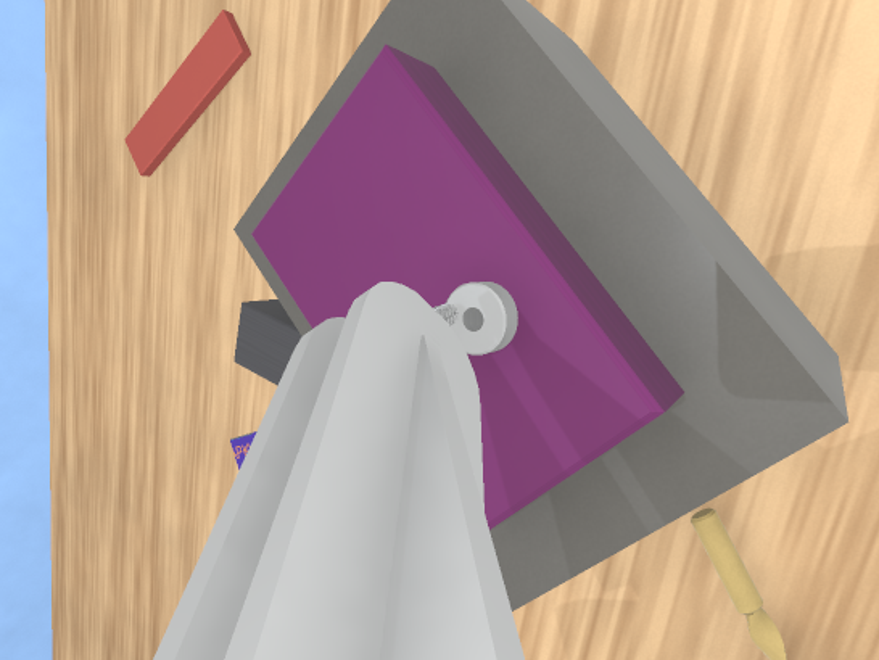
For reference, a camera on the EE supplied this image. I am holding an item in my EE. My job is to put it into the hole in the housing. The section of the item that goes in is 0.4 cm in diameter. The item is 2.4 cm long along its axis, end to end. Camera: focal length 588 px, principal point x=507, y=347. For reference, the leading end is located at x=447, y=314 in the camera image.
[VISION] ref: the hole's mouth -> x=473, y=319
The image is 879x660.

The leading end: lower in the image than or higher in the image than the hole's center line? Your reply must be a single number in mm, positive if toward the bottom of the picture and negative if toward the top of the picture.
-1.6

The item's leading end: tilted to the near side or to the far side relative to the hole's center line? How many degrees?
Can't tell exactly from this view: somewhere between 6° to the near side and 26° to the far side. I'd look again from closer, or from another side.

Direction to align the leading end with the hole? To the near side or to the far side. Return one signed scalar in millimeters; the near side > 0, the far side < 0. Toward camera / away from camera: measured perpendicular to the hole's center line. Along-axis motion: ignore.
3.0

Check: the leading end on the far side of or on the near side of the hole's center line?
Far side

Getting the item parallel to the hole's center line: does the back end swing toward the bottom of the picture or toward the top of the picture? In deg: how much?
Unclear from this view: somewhere between 23° up and 9° down. A closer look or another angle would help.
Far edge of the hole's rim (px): x=462, y=321
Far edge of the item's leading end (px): x=437, y=316
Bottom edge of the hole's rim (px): x=475, y=331
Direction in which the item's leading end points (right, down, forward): [0.29, -0.21, 0.94]
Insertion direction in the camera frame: [0.47, -0.14, 0.87]
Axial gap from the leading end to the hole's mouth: 3.0 mm
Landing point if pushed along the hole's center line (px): x=457, y=312
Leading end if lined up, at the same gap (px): x=463, y=321
